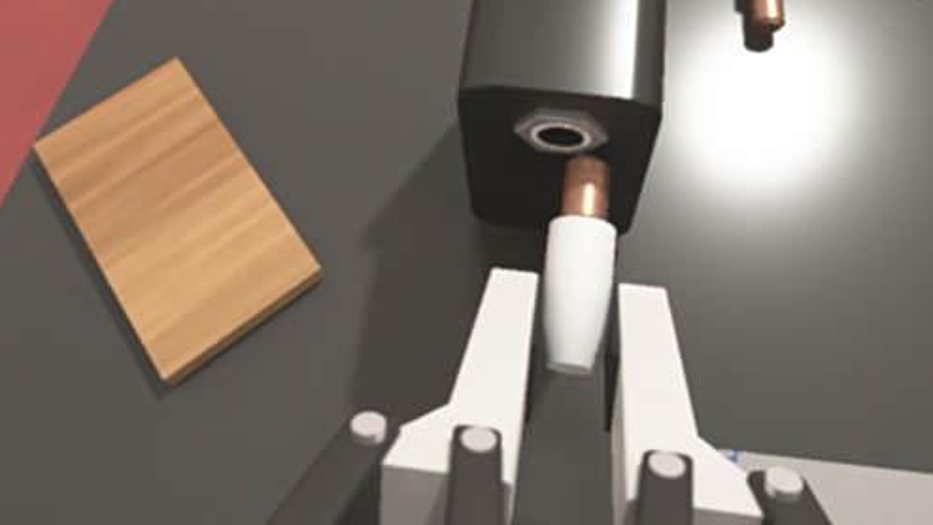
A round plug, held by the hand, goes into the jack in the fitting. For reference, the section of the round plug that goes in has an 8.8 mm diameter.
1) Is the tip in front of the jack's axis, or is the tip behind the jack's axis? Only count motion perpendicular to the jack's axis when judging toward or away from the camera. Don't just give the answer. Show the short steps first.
Tip at (588, 161), jack at (560, 137)
Gap along the axis ≈ 1.7 mm
Pushed straight in, it lands at (589, 154)
Its miss has a component of 14.3 px away from the viewer
Scale that way ≈ 2.11 px/mm
Offset = 14.3 / 2.11 = 6.8 mm
Answer: Behind
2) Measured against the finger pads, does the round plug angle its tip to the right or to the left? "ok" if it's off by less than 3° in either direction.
ok
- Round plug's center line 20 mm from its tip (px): (580, 258)
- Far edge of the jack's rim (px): (560, 147)
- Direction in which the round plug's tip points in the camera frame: [0.14, -0.85, 0.51]
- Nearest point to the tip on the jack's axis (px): (559, 144)
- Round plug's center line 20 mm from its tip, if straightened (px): (581, 259)
